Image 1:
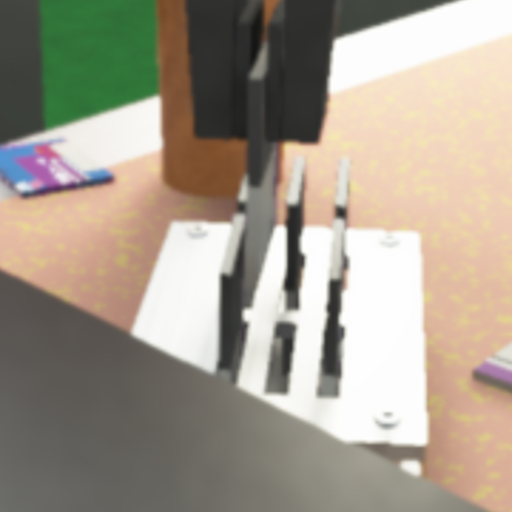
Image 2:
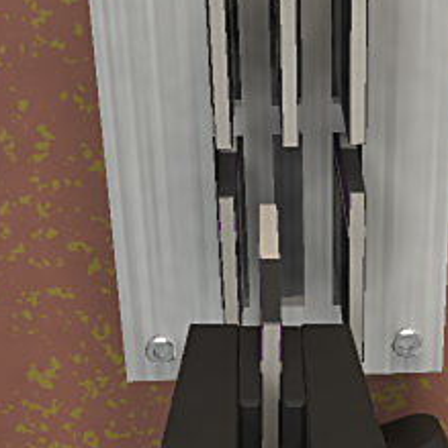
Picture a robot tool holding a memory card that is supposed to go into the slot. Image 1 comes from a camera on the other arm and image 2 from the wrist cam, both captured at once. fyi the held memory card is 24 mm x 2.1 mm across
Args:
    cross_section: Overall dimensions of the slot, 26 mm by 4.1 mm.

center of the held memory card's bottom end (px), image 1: x=261, y=258
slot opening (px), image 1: x=281, y=356
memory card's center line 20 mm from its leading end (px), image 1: x=263, y=134
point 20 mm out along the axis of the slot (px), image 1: x=284, y=240
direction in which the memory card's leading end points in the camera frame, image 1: [-0.02, 0.92, 0.39]
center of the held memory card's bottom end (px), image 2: x=266, y=291
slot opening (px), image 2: x=289, y=223
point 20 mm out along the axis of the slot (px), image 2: x=293, y=285
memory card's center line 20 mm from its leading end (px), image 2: x=268, y=367
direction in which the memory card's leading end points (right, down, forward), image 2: [0.00, -0.52, 0.85]
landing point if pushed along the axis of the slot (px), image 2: x=265, y=236
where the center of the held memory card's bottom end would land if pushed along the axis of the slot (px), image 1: x=259, y=361
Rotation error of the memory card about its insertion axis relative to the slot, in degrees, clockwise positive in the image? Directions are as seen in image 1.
+2
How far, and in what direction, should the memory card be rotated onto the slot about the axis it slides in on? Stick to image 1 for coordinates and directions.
2 degrees counterclockwise
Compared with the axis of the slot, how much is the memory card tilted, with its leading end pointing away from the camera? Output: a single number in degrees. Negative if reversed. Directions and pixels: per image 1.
0
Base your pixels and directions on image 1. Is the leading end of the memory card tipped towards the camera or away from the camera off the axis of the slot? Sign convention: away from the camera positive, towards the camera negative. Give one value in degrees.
0
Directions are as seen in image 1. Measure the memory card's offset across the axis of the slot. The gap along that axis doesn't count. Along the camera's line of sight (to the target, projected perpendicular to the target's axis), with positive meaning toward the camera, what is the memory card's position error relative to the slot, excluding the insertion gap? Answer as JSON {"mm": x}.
{"mm": 1.6}
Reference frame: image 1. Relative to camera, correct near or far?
Far
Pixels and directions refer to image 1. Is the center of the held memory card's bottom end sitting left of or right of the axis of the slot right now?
left
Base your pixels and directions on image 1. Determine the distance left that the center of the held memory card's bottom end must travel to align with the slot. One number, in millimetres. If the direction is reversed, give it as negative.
-3.5
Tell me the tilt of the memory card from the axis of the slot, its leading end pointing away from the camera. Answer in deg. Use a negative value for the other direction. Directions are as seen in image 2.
0
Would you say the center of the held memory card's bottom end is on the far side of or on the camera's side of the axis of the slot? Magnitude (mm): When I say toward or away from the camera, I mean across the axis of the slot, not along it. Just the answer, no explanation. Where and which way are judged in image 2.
1.8 mm to the far side
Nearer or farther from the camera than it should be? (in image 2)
farther
